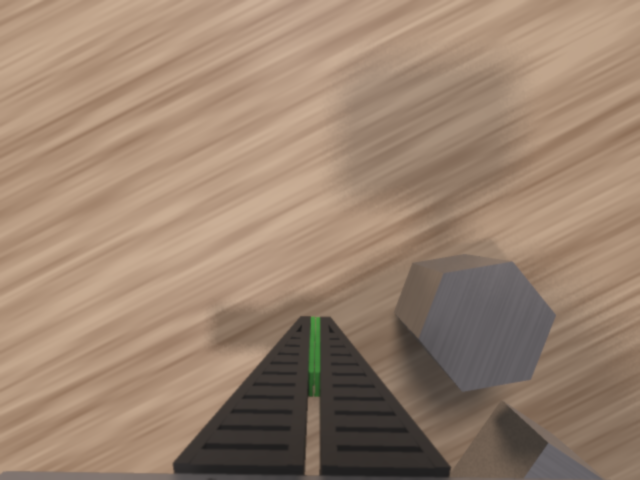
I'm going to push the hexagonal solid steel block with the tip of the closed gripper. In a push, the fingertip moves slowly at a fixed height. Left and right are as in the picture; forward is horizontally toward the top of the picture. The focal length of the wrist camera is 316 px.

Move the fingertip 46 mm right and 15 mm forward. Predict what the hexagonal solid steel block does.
It slides, and turns clockwise by about 15° (seen from above).
